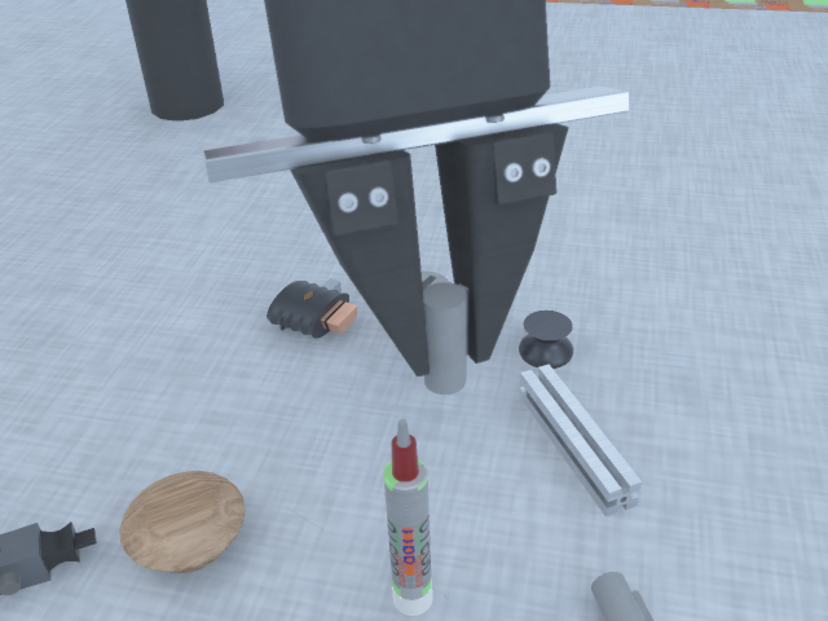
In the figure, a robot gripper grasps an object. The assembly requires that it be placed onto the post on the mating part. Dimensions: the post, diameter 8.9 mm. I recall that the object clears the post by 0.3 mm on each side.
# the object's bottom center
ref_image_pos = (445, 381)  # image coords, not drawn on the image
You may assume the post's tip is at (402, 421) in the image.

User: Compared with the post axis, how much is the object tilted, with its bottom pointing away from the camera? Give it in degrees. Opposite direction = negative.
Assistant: 0.0

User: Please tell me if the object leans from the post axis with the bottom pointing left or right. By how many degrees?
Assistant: 0.0°

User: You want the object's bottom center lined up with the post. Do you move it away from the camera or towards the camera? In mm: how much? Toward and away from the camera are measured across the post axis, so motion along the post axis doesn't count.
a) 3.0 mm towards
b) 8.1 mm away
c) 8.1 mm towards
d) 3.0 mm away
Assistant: c

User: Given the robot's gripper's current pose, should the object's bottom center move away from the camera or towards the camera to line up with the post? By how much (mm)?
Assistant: Towards, 8.1 mm

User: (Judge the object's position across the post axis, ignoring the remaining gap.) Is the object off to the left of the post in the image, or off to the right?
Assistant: It's off to the right.
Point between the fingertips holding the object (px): (447, 362)
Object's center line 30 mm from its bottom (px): (443, 304)

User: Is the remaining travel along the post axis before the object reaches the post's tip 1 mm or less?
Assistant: No
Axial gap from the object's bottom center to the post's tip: 9.0 mm
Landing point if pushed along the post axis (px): (445, 402)
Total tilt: 0.0°
